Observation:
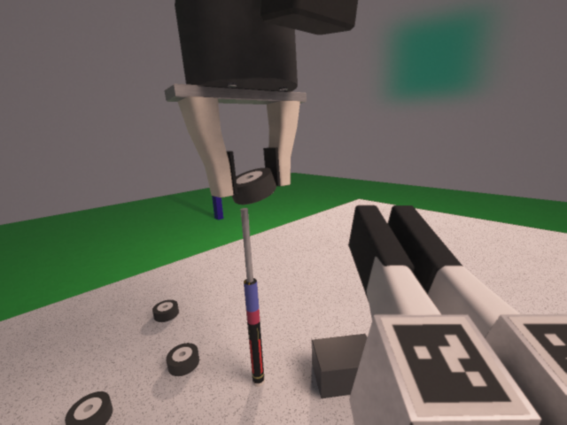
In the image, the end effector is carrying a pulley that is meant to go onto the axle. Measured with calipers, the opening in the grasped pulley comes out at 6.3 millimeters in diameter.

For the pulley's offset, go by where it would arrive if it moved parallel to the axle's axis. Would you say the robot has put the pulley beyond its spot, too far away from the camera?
No

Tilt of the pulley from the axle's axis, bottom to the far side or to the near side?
Far side

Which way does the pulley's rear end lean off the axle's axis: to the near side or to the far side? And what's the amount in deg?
Near side, 9°

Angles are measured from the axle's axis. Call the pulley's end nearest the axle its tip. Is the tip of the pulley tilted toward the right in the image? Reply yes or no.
yes

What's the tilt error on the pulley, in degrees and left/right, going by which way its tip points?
16° right

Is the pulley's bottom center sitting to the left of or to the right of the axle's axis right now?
Right

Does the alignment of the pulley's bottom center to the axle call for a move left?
Yes

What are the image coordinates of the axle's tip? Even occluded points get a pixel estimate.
(244, 209)

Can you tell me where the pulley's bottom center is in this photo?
(255, 194)

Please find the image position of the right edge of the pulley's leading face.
(276, 187)

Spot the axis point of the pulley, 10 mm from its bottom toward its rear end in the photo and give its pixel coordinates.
(250, 180)

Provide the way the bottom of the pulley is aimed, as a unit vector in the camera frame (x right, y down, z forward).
[0.29, 0.85, 0.44]

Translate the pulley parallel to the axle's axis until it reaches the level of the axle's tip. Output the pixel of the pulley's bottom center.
(256, 215)

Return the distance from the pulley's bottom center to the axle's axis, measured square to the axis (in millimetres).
19.8 mm
